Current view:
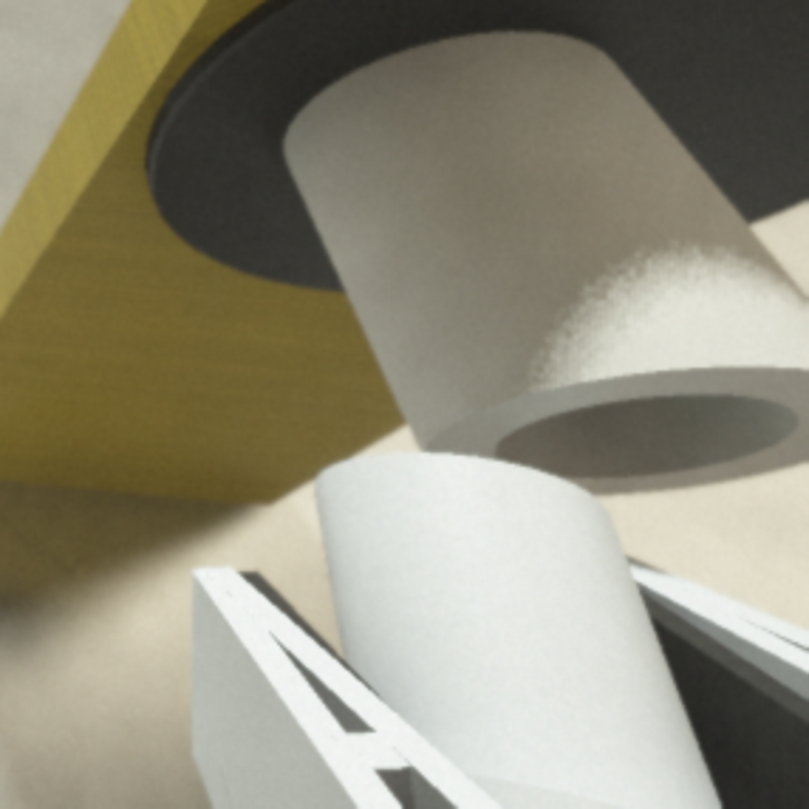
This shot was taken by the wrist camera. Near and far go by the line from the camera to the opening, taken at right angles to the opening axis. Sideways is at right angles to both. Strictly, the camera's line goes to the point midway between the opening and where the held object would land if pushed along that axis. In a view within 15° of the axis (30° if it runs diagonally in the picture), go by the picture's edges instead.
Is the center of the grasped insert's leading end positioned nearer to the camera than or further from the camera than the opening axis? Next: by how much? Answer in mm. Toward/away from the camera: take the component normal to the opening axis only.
14.0 mm nearer
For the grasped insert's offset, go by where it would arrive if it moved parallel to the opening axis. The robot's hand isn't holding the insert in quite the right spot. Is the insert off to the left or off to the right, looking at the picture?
It's off to the left.
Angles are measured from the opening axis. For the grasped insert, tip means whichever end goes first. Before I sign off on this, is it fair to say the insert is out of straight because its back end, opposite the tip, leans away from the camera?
No
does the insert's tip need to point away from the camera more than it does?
no
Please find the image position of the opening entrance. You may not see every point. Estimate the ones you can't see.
(638, 440)
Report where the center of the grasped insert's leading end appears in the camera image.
(452, 506)
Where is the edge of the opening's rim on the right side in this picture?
(799, 420)
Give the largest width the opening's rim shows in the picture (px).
306
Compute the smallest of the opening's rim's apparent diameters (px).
78
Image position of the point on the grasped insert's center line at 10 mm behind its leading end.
(490, 644)
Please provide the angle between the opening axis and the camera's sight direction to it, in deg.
74.0
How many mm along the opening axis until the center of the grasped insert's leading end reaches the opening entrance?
7.2 mm
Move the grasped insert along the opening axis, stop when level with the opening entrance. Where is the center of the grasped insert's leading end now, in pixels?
(411, 417)
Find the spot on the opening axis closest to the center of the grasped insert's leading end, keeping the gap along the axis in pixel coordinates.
(694, 531)
